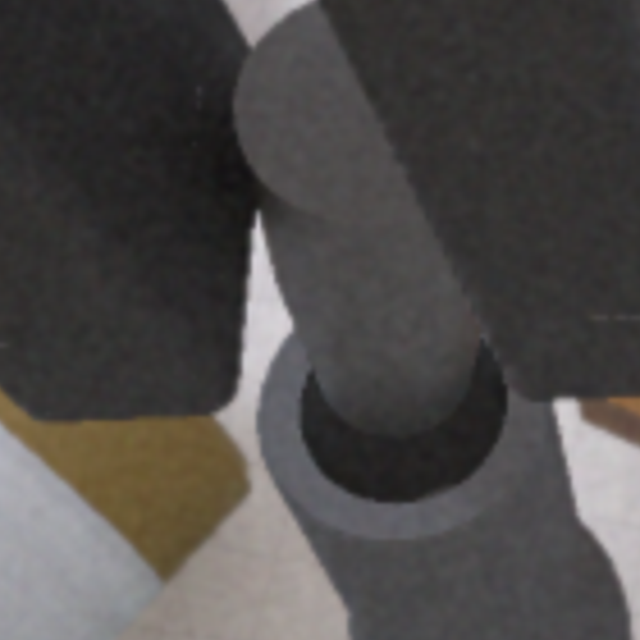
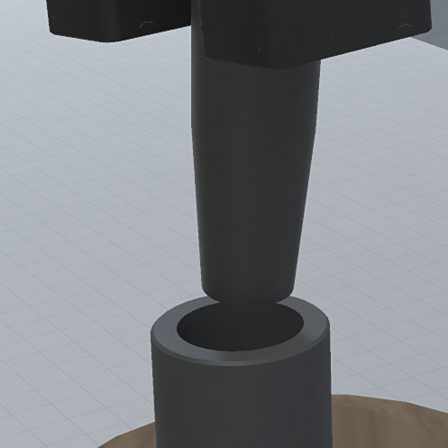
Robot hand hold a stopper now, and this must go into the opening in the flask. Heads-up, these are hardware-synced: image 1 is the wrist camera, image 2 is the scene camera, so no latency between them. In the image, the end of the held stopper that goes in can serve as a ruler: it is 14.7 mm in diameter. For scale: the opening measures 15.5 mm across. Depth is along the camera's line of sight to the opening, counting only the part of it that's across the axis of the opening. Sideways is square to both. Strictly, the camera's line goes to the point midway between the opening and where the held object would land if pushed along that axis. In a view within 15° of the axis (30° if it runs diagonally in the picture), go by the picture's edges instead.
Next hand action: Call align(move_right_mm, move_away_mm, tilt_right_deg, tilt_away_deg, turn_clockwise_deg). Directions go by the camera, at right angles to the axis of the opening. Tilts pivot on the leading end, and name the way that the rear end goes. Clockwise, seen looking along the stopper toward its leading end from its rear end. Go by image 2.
align(-1.1, -0.9, -4, 4, 0)
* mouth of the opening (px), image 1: (403, 404)
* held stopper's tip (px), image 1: (396, 365)
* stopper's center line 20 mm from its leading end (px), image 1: (386, 257)
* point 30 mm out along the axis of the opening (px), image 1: (341, 244)
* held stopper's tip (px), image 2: (247, 285)
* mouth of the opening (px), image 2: (240, 324)
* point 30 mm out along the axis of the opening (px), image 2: (231, 88)
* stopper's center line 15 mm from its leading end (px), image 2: (252, 172)
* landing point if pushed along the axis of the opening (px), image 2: (249, 321)
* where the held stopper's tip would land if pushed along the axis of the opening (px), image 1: (404, 387)
